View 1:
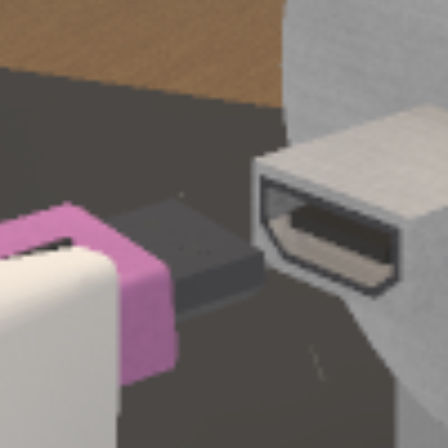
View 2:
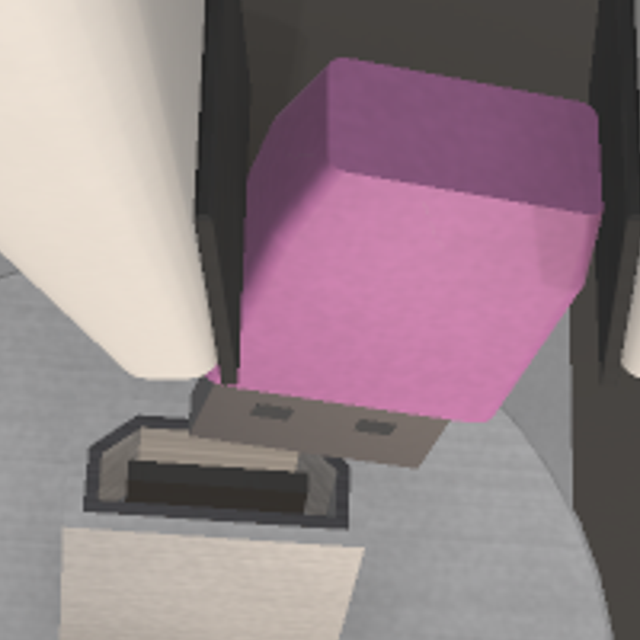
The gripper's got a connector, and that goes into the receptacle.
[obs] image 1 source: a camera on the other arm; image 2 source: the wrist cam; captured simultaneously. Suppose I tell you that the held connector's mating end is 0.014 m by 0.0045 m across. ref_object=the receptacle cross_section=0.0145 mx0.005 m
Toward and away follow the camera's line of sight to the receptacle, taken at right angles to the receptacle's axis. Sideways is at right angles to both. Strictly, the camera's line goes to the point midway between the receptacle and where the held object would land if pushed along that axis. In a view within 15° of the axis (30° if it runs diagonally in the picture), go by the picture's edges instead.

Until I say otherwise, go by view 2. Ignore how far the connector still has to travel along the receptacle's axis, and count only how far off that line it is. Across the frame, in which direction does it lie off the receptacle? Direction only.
right

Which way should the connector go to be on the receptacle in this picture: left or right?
left

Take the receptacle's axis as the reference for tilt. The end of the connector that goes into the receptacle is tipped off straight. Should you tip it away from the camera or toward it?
away

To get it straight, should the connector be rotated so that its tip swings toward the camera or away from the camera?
Away from the camera

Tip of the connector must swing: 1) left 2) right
2

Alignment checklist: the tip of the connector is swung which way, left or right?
left
